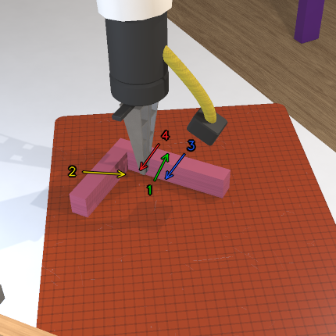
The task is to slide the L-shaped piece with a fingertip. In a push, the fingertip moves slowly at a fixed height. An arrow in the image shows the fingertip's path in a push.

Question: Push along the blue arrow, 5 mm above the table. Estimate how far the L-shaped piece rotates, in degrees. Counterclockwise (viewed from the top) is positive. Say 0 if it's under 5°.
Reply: -12
